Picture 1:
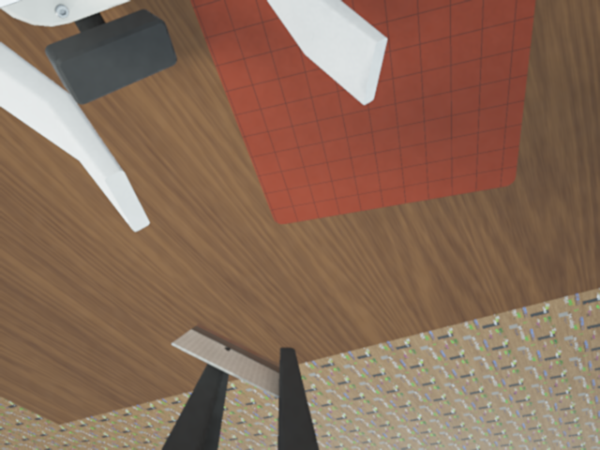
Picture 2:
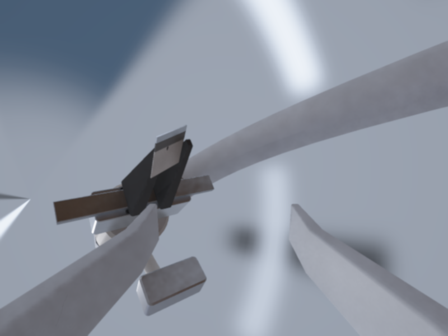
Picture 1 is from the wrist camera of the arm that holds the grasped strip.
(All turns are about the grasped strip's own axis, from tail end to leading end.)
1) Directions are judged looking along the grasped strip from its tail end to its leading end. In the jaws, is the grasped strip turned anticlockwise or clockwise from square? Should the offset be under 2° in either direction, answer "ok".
Clockwise
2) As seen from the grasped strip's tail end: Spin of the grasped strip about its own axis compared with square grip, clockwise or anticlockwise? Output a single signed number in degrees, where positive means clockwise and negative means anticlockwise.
26
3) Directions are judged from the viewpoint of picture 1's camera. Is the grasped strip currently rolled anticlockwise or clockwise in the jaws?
Clockwise
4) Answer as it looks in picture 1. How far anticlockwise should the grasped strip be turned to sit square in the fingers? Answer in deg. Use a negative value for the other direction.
26
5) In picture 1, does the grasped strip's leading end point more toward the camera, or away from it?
Away
